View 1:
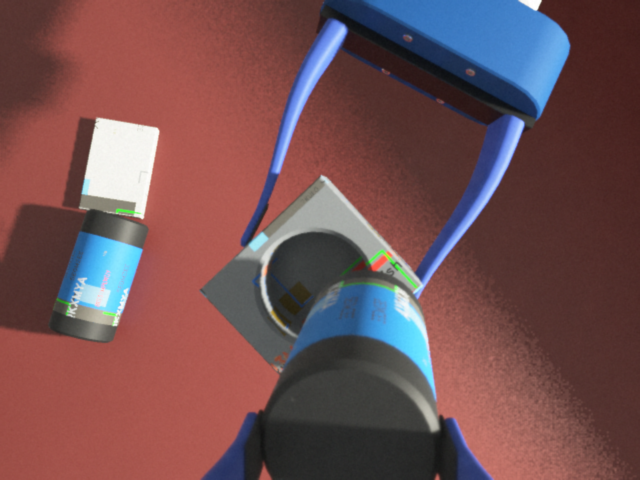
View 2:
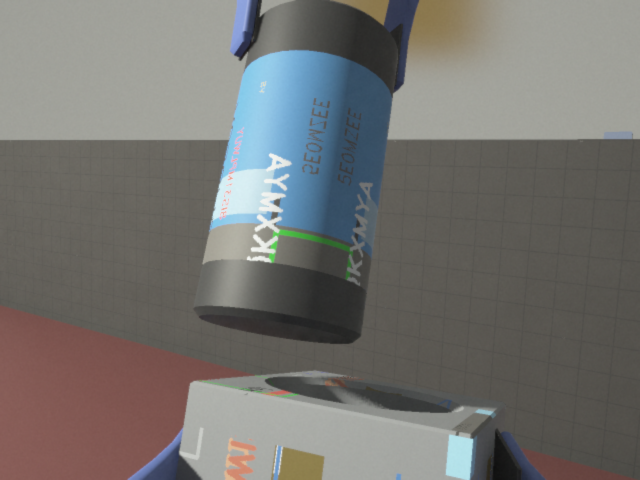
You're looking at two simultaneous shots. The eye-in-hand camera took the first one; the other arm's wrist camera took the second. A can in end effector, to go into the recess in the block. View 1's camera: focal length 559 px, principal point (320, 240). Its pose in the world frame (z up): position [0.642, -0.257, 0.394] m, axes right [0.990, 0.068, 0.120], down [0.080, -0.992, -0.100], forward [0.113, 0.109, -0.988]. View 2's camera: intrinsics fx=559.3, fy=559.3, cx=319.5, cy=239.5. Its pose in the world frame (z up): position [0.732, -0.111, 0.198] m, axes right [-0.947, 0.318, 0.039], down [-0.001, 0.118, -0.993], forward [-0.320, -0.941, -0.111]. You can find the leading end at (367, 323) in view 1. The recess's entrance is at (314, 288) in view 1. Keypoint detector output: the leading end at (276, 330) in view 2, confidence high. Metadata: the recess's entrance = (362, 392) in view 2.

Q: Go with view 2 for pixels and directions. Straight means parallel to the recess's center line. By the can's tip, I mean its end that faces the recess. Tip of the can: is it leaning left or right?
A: Left.
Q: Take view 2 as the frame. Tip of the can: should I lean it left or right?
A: Right.
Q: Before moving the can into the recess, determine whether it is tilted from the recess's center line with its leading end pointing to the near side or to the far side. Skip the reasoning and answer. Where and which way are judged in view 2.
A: Near side
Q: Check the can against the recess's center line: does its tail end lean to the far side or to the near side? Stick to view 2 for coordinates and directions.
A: Far side
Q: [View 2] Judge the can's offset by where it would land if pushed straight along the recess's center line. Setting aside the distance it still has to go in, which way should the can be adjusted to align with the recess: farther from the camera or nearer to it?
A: Nearer
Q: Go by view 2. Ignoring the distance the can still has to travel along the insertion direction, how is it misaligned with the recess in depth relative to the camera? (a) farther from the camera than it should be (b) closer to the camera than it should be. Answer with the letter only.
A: a
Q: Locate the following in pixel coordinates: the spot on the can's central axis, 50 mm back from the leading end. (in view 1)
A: (359, 373)
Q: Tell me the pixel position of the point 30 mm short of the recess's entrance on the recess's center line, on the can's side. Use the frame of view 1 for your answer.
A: (309, 301)
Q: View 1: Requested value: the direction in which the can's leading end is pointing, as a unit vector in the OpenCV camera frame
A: [0.13, -0.20, 0.97]
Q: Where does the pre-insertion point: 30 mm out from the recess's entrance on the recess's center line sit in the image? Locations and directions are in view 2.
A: (374, 287)
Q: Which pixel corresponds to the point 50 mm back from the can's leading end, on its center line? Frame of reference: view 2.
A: (303, 172)
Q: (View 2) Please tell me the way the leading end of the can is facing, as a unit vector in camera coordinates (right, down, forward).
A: [-0.15, 0.95, -0.26]
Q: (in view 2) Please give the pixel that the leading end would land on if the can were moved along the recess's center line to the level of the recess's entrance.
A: (269, 379)
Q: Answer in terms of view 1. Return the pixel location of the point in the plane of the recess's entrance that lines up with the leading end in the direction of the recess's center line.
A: (366, 316)
